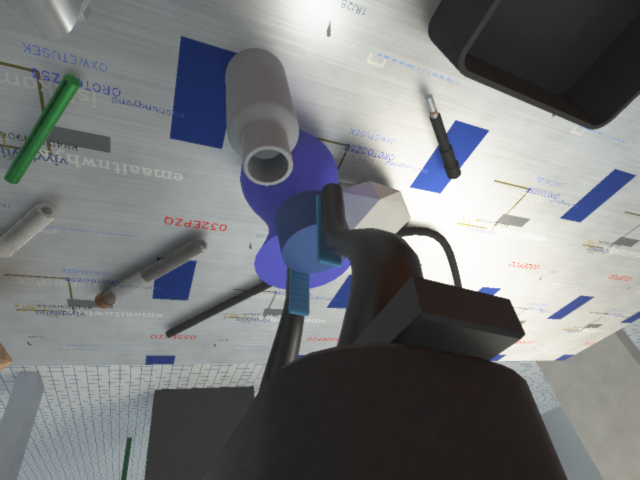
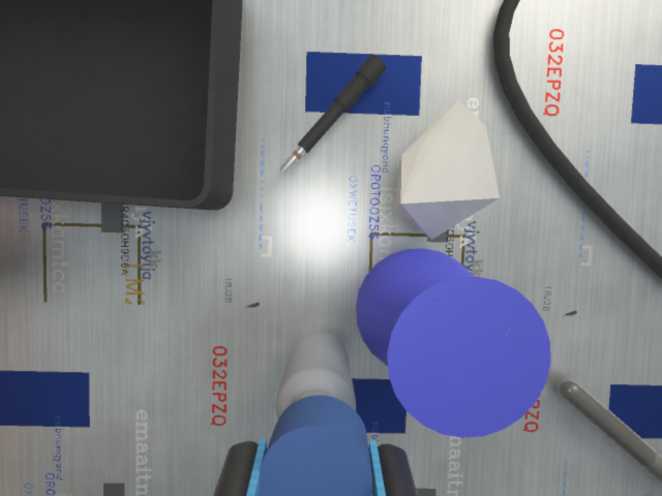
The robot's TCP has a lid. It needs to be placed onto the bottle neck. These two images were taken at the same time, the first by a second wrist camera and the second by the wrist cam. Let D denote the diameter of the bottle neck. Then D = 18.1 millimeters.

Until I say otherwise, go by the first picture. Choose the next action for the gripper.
Tilt the lid's rear end 3° left, pivoting on its leading end. Move the lid 10.6 mm left and 6.8 mm towards the camera. Then guide it straight on.
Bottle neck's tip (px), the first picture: (268, 166)
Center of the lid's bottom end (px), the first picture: (307, 216)
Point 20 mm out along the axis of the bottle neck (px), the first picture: (273, 204)
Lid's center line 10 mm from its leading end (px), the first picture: (314, 237)
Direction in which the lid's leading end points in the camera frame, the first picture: [-0.23, -0.72, 0.66]
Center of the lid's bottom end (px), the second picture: (320, 441)
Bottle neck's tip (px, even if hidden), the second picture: (314, 441)
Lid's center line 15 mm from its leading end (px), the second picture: (315, 480)
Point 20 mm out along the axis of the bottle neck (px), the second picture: (312, 486)
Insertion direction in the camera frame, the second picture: [-0.02, -0.06, 1.00]
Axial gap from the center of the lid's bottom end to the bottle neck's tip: 21.4 mm
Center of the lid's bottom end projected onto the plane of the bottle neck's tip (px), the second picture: (320, 400)
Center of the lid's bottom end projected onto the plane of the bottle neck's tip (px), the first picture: (299, 176)
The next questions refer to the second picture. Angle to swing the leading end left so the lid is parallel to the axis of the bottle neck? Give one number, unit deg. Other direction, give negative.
+3
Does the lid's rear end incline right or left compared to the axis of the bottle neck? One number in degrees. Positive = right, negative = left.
-3
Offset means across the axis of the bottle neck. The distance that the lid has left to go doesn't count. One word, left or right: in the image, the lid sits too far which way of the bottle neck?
right
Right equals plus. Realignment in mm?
-1.5 mm
